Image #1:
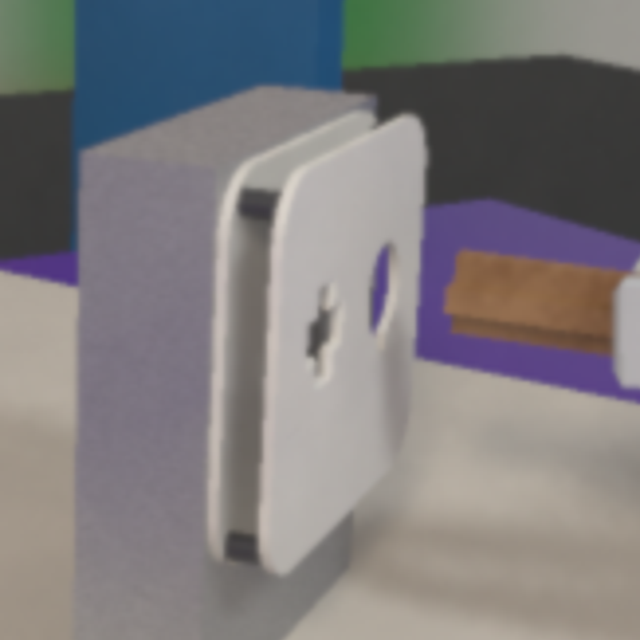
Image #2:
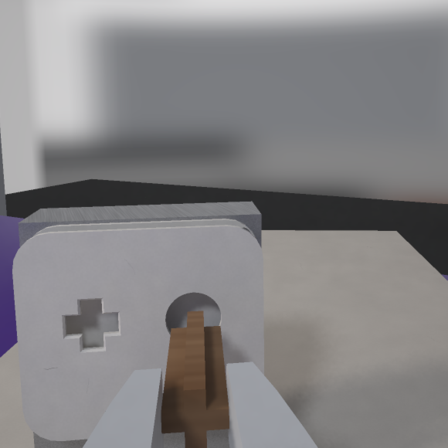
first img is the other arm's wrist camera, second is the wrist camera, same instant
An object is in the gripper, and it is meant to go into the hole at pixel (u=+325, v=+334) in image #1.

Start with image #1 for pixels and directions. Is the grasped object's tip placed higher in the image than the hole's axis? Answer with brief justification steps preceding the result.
Leading end at (456, 290), hole at (325, 334)
Gap along the axis ≈ 14.0 mm
Pushed straight in, it lands at (385, 281)
Its miss has a component of 60.4 px toward the top of the picture
Scale that way ≈ 5.57 px/mm
Offset = 60.4 / 5.57 = 10.8 mm
=> Yes
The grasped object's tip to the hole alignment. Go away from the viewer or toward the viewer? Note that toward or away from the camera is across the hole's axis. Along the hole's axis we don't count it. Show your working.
Image #1: leading end at (456, 290), hole at (325, 334)
Image #2: leading end at (196, 334), hole at (91, 325)
Let g be the gap along the axis, d the offset away from image #1's camera, and s the offset downward in image #1
s ≈ -10.8 mm
In image #1 it looks 23.1 mm out along the axis: 0.95 g + 0.31 d + 0.01 s = 23.1
In image #2 it looks 29.7 mm across the axis (right is positive): 0.99 d + 0.16 s = 29.7
Solving: g = 14.1 mm, d = 31.7 mm
=> Toward
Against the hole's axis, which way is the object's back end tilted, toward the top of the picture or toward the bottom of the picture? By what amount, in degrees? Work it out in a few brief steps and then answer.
Leading end at (456, 290)
30 mm back along its center line: (613, 313)
If it were straight, that would be at (614, 311)
The difference has a component of 2.1 px toward the bottom of the picture
At about 5.54 px/mm, that's 2.1 / 5.54 = 0.4 mm
Its back end leans asin(0.4 / 30) = 1° that way, so its leading end points toward the top of the picture
=> Down, 1°
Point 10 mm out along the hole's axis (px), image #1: (380, 342)
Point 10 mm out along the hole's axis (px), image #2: (84, 340)
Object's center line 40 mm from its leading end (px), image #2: (195, 421)
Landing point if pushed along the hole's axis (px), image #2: (195, 314)
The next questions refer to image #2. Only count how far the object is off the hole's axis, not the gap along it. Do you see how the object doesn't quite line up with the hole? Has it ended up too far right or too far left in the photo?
It's ended up too far right.
